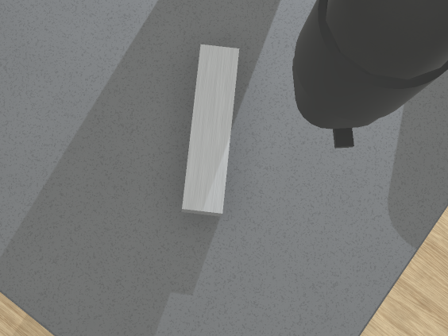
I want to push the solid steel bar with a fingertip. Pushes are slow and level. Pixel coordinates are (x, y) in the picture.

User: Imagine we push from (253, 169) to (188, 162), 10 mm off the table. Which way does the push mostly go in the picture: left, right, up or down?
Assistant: left

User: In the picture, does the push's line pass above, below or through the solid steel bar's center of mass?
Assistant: Below it

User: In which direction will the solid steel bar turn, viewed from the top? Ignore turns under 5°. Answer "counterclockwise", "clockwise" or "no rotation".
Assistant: clockwise
